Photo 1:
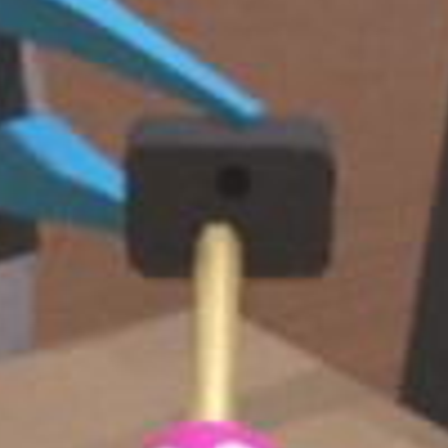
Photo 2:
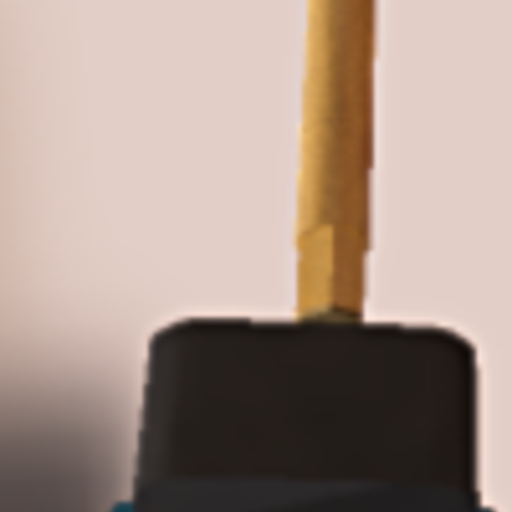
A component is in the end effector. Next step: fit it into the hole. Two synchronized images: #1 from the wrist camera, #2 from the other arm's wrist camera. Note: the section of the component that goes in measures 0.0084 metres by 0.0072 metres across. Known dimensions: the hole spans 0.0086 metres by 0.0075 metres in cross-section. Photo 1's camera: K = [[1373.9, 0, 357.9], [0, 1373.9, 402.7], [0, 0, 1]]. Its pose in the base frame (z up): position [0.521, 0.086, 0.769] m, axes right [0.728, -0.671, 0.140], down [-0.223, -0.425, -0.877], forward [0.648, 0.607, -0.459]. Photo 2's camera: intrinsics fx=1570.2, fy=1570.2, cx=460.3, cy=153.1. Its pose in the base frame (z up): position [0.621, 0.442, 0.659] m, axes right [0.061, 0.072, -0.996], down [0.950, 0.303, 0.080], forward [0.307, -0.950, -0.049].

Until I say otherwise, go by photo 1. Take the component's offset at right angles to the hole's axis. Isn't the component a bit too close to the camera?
No
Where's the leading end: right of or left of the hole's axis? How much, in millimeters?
2.8 mm left
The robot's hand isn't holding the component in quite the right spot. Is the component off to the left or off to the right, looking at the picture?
It's off to the left.
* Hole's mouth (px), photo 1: (233, 183)
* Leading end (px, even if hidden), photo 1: (218, 241)
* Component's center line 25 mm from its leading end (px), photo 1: (216, 300)
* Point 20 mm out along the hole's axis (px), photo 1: (232, 225)
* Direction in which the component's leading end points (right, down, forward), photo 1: [-0.07, -0.54, 0.84]
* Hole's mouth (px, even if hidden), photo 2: (242, 417)
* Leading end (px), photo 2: (329, 326)
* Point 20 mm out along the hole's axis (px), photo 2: (254, 251)
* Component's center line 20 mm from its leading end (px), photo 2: (335, 169)
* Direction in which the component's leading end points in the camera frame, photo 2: [0.01, 0.83, -0.56]
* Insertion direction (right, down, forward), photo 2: [0.01, 0.83, -0.56]
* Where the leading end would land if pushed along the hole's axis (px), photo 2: (326, 407)
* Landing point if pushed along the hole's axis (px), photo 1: (218, 221)
